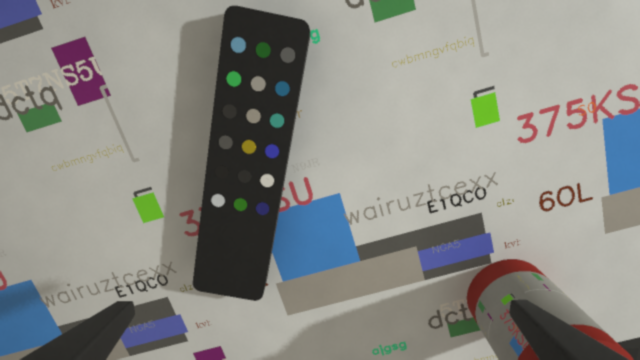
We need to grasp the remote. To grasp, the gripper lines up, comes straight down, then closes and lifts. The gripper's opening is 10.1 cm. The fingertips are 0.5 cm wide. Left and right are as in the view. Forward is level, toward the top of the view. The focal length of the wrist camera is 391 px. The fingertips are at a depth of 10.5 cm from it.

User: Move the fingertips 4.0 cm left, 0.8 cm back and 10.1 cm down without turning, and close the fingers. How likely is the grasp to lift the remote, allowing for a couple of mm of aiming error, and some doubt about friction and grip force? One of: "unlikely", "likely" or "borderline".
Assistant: unlikely
